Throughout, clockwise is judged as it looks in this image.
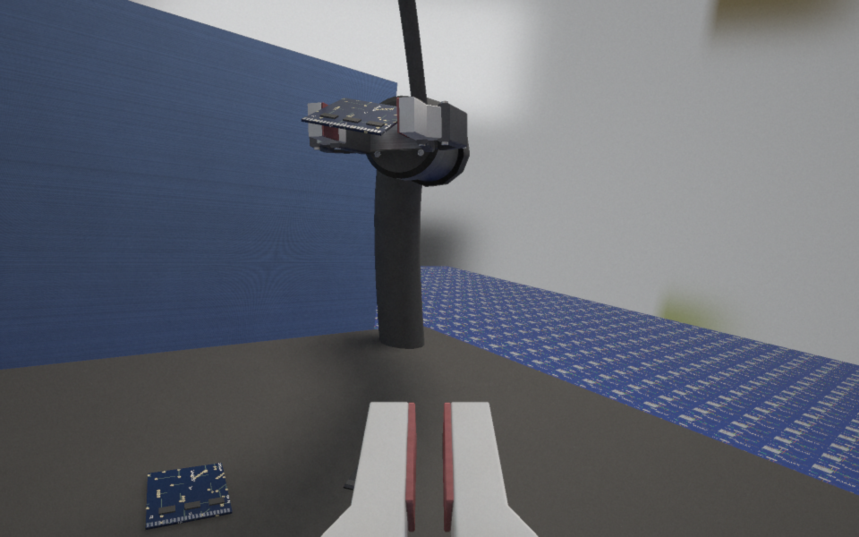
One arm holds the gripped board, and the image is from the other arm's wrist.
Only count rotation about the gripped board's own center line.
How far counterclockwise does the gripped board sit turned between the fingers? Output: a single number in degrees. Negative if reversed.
-12
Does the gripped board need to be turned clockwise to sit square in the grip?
no
